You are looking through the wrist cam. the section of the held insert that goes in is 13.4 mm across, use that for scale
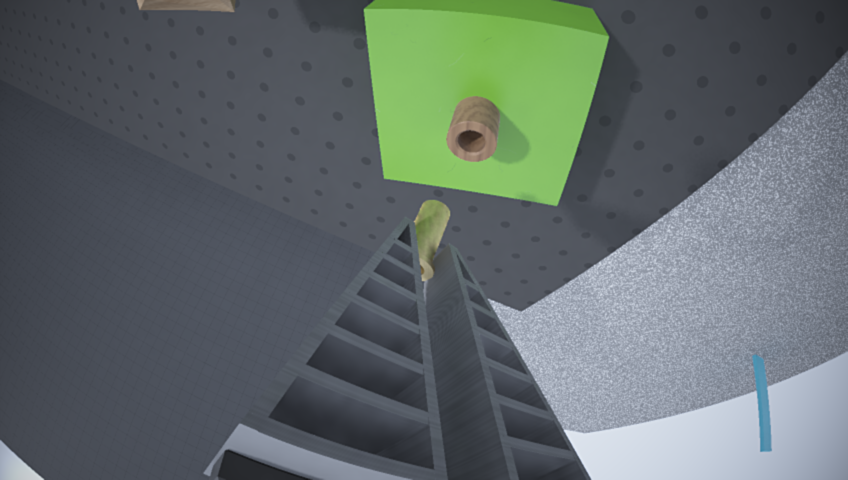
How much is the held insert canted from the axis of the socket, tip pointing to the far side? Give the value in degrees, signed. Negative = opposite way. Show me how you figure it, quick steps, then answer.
If it were straight, the held insert would be seen about 49° from end-on
It's seen about 49° from end-on
Its rear end leans 49 - 49 = 0°
So: 0
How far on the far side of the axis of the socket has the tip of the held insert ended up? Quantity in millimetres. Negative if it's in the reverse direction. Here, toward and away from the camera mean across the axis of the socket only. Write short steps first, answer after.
Tip at [435, 210], socket at [471, 142]
Gap along the axis ≈ 35.4 mm
Pushed straight in, it lands at [449, 160]
Its miss has a component of 22.5 px to the far side
Scale that way ≈ 1.53 px/mm
Offset = 22.5 / 1.53 = 14.7 mm
So: 14.7
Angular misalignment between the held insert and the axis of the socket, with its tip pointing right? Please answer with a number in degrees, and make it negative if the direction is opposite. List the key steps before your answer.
Tip at [435, 210]
20 mm back along its center line: [421, 244]
If it were straight, that would be at [426, 245]
The difference has a component of 4.6 px left
At about 2.4 px/mm, that's 4.6 / 2.4 = 1.9 mm
Its rear end leans asin(1.9 / 20) = 5° that way, so its tip points right
So: 5
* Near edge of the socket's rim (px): [474, 131]
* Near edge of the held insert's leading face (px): [438, 200]
